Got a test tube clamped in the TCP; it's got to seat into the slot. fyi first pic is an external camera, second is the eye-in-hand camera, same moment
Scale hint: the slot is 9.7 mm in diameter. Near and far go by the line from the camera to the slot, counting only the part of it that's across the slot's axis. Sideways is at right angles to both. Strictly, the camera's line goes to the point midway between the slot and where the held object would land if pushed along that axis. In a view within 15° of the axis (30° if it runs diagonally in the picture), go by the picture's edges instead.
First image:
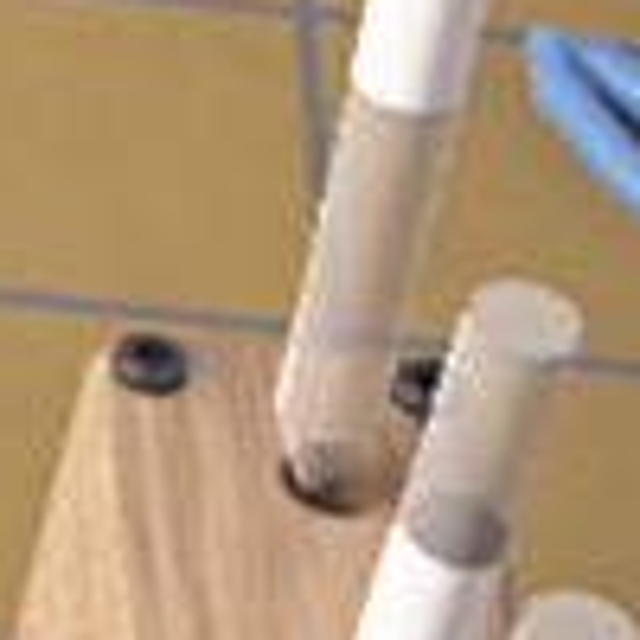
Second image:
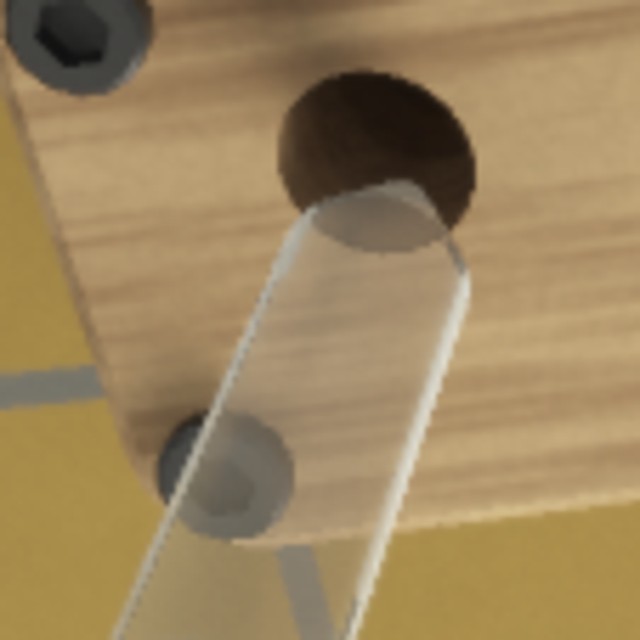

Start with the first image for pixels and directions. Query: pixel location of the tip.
(311, 483)

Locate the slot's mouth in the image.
(333, 479)

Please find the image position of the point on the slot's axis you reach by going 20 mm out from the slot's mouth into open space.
(386, 312)

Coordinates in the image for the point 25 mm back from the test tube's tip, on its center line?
(363, 268)

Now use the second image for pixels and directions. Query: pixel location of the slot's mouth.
(376, 163)

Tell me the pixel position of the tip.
(404, 201)

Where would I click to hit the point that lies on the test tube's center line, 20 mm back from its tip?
(326, 403)

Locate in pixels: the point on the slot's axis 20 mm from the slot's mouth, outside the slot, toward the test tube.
(294, 344)

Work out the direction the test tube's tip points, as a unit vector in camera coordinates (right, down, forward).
[0.01, -0.58, 0.82]

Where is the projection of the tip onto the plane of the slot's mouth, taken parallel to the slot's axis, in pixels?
(404, 199)

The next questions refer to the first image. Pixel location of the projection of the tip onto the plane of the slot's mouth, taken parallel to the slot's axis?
(311, 484)

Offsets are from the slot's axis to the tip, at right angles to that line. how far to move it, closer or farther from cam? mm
farther, 1.5 mm
